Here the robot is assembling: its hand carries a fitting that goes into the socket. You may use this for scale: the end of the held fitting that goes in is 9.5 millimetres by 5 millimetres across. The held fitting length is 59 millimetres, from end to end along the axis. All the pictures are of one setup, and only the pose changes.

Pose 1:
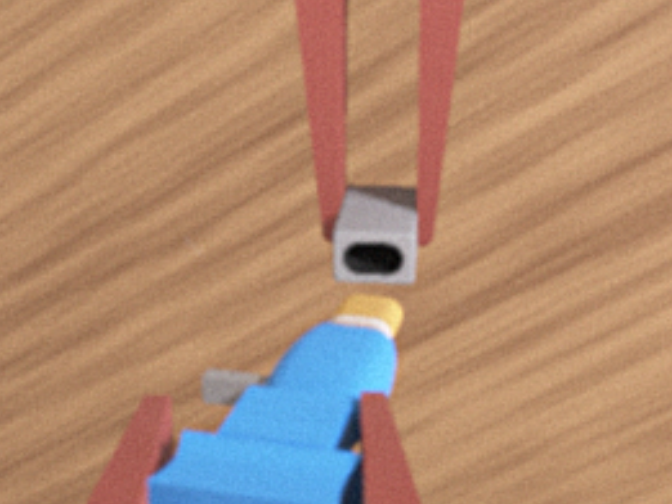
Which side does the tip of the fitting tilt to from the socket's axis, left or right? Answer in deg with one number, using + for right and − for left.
9

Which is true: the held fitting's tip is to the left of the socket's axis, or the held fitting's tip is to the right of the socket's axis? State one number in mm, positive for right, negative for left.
1.3

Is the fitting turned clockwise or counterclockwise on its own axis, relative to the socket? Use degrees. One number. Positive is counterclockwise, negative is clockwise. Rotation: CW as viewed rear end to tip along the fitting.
0

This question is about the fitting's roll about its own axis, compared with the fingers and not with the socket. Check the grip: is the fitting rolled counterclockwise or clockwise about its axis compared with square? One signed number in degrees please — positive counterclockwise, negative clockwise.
0

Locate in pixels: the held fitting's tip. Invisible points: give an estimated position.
[371, 310]

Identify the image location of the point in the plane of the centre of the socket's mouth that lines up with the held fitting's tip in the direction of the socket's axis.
[384, 239]

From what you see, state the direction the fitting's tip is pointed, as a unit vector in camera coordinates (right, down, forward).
[0.25, -0.28, 0.93]

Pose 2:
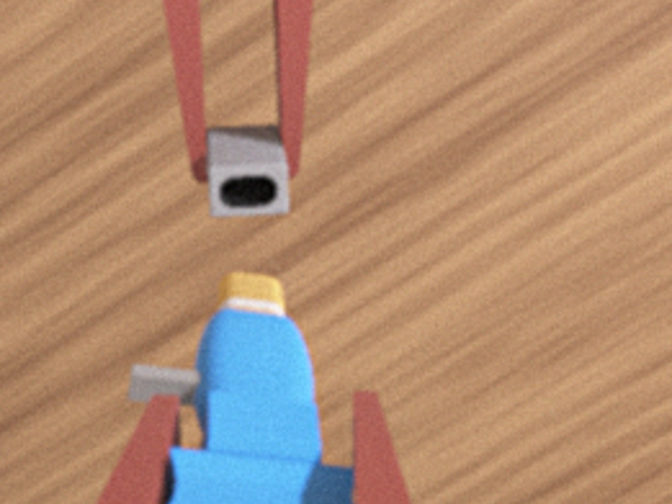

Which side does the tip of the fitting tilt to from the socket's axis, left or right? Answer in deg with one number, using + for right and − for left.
2

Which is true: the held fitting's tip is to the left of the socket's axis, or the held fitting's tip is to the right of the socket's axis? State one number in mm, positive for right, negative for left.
-1.7

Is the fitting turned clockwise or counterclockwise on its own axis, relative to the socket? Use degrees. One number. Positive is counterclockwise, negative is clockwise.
-11

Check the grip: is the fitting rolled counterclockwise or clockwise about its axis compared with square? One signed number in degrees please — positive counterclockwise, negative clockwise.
-12

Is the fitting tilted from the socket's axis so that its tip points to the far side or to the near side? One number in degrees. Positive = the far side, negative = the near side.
-4

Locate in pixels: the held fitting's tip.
[250, 288]

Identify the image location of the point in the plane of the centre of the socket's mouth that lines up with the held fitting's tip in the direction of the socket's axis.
[239, 196]

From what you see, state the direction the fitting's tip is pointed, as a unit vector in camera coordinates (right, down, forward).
[-0.10, -0.38, 0.92]

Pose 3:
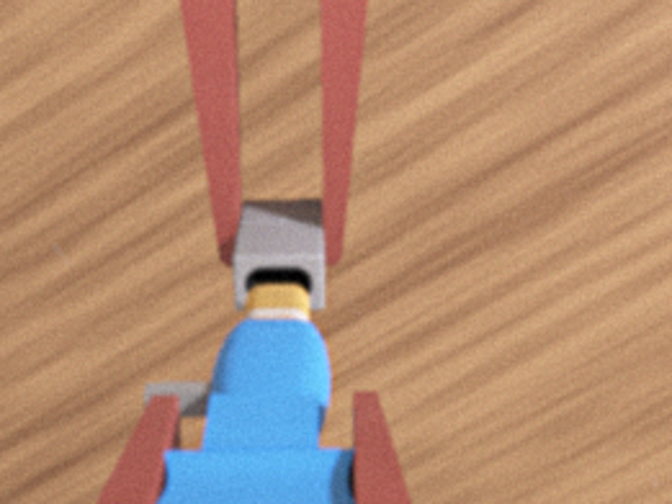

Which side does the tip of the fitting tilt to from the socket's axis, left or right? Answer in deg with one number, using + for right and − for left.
0

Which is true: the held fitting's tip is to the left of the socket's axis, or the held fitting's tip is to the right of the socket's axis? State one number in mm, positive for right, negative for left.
0.0

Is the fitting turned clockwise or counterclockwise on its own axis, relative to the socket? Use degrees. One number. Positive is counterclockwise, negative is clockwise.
0

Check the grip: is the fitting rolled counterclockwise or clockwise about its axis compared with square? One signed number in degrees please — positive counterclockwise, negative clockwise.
0

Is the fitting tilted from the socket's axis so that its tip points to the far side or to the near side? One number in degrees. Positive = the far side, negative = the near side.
0

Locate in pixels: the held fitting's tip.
[277, 300]

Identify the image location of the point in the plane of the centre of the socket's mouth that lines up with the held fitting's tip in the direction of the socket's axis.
[278, 284]

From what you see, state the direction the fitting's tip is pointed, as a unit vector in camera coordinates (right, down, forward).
[-0.02, -0.33, 0.94]
